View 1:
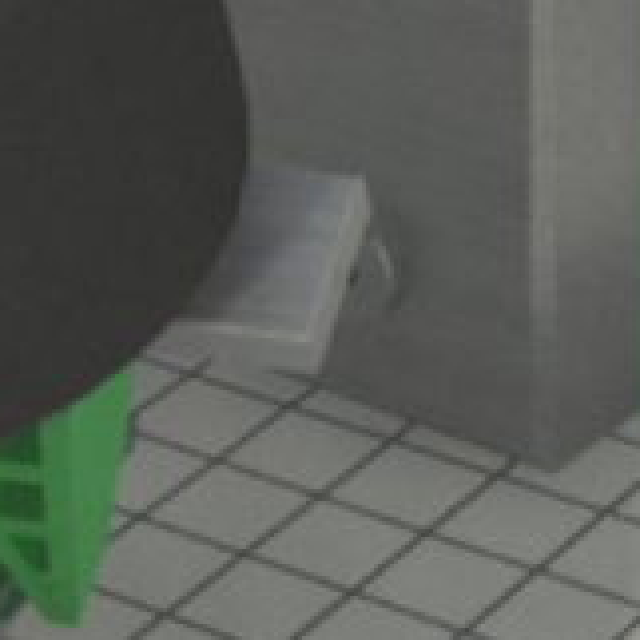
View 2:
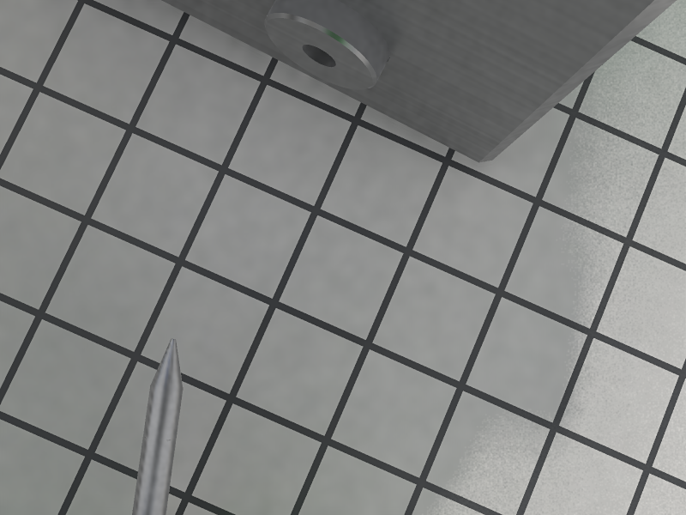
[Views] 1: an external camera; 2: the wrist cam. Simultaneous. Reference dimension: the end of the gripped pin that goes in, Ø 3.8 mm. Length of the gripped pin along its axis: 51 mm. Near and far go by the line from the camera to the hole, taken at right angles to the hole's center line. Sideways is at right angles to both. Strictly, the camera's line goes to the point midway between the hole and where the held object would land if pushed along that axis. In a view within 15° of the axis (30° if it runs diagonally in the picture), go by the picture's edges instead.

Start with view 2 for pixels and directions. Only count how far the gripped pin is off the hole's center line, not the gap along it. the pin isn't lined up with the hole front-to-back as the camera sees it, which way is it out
back, away from the camera

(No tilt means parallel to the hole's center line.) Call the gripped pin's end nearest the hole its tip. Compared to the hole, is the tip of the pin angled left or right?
Left.

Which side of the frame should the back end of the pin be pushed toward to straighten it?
Left
